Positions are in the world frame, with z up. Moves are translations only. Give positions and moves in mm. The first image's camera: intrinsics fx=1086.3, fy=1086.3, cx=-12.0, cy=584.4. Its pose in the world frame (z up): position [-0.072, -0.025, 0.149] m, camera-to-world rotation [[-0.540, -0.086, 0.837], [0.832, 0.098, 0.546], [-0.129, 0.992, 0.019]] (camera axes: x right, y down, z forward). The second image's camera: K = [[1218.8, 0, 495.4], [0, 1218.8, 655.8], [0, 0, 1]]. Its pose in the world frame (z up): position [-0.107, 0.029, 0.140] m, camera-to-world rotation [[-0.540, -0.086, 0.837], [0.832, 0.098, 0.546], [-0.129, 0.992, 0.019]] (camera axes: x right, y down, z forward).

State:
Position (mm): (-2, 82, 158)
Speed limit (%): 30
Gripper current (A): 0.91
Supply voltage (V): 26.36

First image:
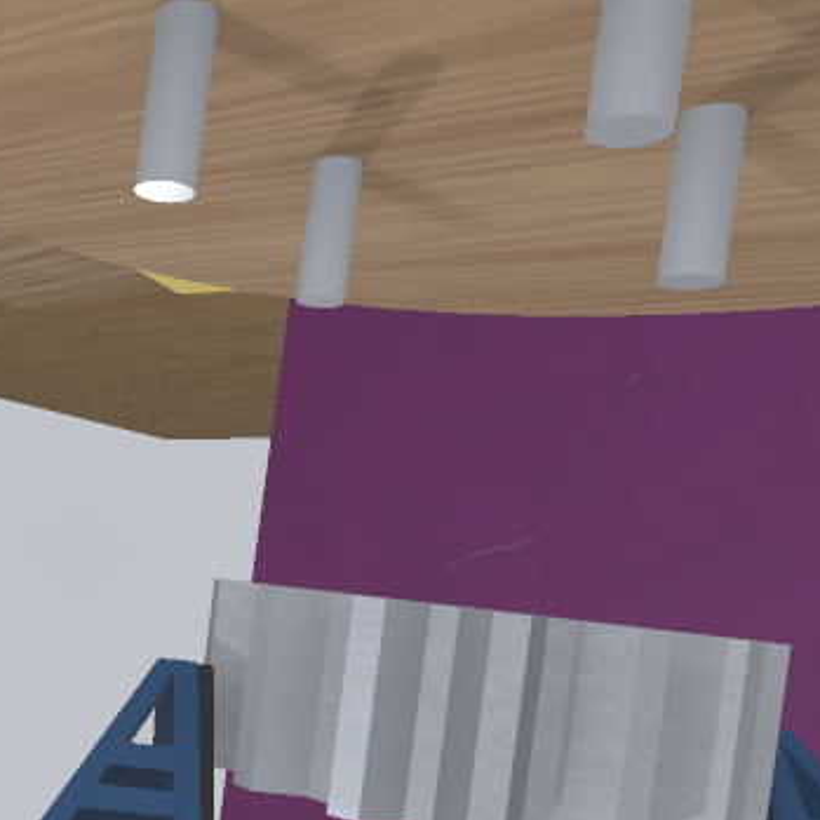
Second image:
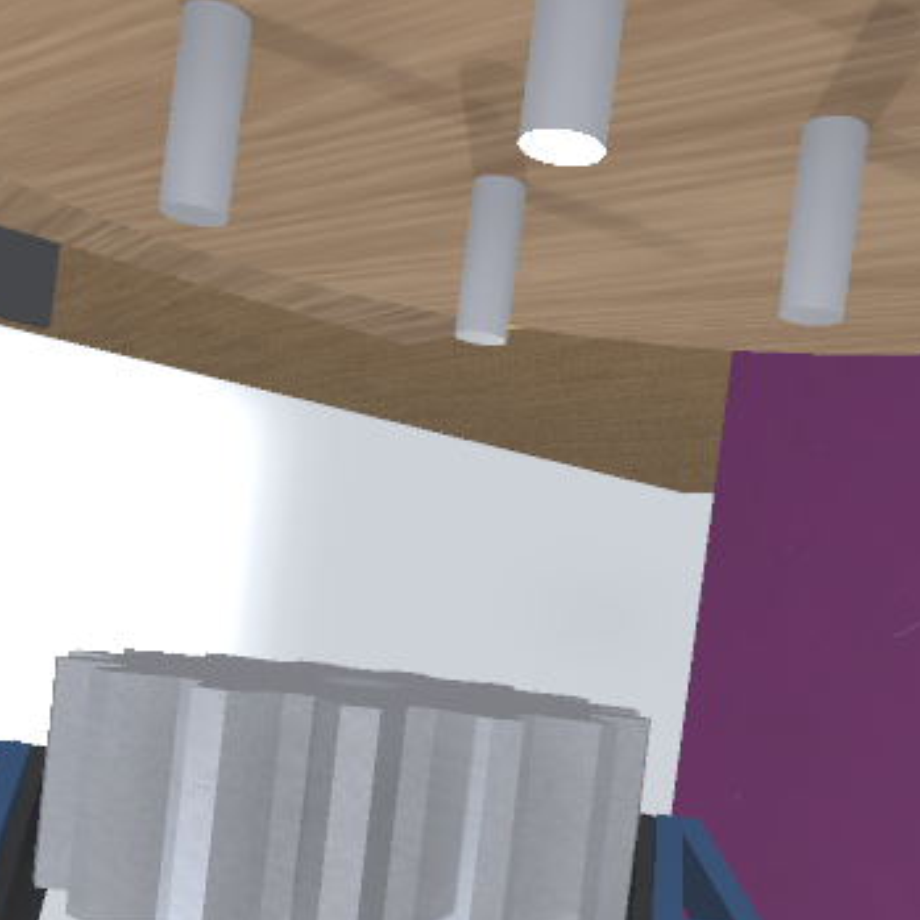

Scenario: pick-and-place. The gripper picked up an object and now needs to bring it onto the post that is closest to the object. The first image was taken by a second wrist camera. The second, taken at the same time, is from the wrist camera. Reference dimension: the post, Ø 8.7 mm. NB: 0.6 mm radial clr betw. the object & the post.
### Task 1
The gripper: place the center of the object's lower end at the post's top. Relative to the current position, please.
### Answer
(-2, 13, -55)
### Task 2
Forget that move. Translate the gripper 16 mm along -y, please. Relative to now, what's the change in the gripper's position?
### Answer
(0, -16, 0)
